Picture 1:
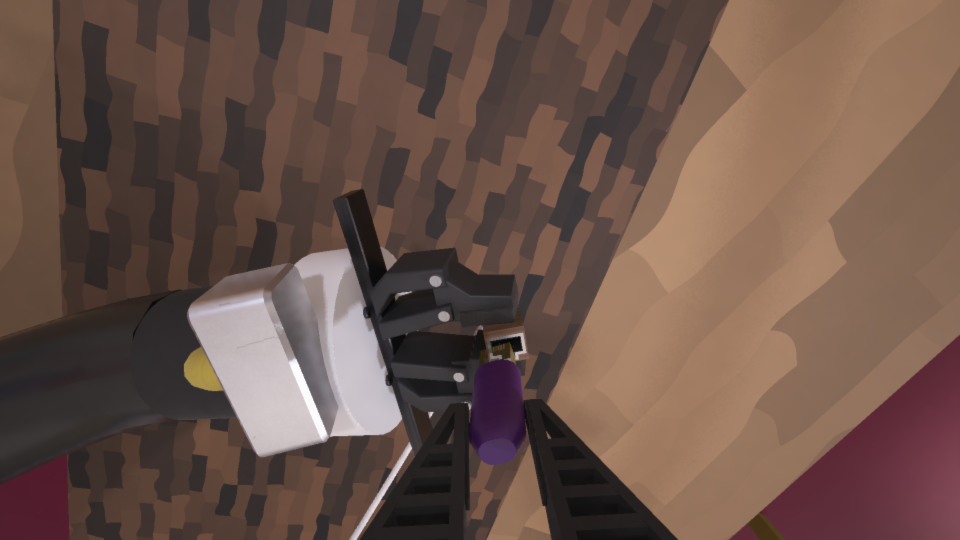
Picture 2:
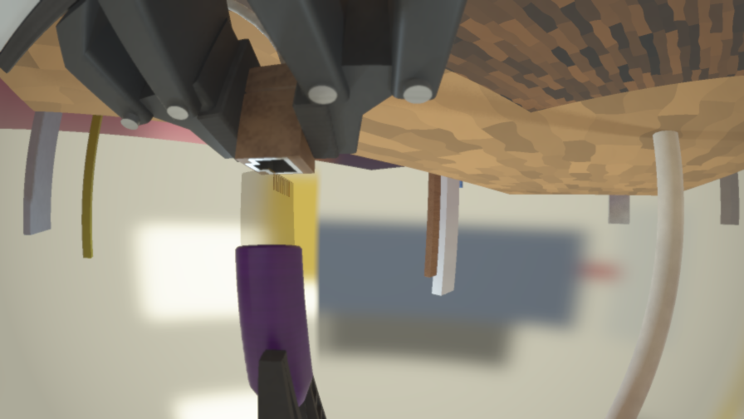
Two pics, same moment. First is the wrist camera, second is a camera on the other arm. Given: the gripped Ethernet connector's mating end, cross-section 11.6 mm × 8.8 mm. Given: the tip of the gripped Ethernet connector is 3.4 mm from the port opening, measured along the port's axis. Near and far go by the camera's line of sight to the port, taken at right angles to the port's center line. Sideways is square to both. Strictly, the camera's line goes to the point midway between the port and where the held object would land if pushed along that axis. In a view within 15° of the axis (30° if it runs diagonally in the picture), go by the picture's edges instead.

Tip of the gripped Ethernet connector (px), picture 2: (269, 177)
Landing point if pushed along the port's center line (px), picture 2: (270, 162)
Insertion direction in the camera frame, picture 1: [-0.04, -0.36, 0.93]
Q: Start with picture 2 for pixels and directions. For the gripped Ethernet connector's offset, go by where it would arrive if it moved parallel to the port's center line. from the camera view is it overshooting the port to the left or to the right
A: to the left
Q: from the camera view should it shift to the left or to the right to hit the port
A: to the right
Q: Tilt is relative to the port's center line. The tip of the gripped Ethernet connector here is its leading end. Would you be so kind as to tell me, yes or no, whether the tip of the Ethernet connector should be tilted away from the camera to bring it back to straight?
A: No
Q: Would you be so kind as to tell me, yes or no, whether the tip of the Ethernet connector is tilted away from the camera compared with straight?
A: Yes
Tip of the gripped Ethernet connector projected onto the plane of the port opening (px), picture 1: (497, 348)
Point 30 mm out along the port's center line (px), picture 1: (516, 397)
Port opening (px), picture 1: (506, 346)
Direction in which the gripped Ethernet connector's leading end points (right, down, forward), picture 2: [-0.07, -0.98, 0.17]
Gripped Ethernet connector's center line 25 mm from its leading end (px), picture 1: (497, 393)
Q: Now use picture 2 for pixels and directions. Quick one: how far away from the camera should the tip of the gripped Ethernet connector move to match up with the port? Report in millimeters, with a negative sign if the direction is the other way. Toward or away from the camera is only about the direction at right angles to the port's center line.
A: +3.4
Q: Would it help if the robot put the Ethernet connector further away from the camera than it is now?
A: Yes
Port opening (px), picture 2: (277, 166)
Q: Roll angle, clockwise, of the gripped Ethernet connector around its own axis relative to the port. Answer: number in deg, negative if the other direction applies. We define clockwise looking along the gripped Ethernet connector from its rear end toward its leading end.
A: -9
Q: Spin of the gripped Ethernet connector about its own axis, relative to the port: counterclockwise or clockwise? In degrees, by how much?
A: 9° counterclockwise
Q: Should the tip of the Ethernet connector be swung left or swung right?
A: It should be swung right.
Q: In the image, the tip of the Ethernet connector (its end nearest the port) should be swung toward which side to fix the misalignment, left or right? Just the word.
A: right
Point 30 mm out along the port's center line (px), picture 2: (275, 296)
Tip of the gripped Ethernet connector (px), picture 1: (497, 353)
